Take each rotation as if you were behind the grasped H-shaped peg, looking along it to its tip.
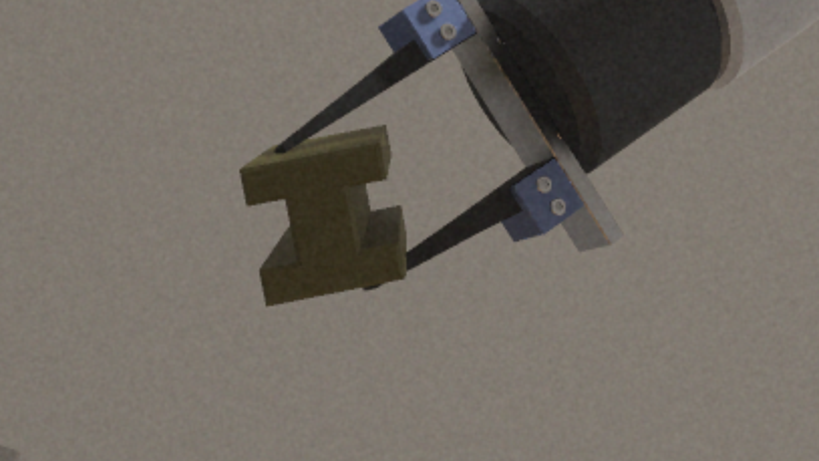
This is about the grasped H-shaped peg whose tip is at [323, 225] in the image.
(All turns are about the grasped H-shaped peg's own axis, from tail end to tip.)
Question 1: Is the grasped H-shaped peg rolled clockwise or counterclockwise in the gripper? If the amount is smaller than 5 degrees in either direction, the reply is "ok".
Counterclockwise
